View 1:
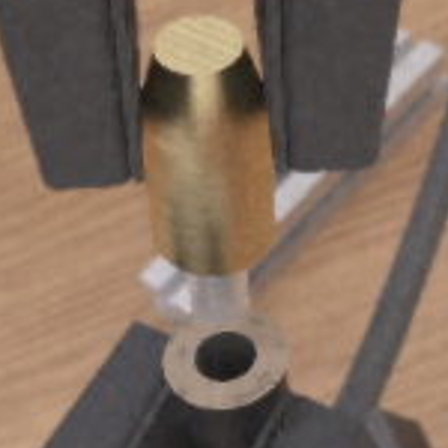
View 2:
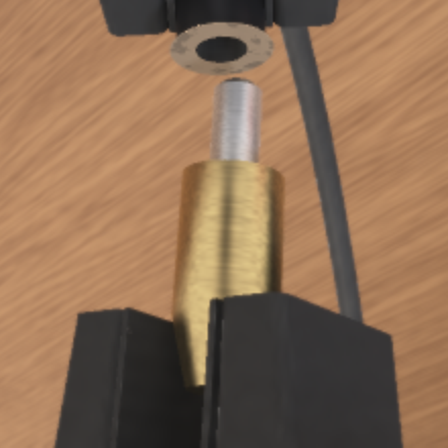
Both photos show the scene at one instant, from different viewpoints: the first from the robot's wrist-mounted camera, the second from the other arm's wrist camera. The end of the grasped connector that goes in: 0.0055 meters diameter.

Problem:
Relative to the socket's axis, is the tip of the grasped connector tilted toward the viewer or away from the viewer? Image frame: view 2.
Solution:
toward
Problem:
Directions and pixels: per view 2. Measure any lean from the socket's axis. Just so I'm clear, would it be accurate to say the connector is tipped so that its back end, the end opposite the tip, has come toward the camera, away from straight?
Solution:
No
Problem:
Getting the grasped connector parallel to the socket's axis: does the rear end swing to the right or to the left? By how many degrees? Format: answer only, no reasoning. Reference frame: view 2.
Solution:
5.9° right
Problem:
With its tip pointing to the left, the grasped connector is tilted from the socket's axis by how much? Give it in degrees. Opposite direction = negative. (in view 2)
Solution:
-5.9
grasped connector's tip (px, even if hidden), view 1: (219, 308)
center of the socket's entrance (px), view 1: (225, 356)
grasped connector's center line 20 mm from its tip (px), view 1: (207, 158)
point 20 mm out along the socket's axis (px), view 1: (184, 212)
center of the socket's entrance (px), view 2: (221, 49)
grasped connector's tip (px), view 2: (238, 84)
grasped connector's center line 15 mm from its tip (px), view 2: (231, 213)
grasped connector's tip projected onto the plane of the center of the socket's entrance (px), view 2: (236, 60)
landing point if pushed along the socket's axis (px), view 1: (225, 329)
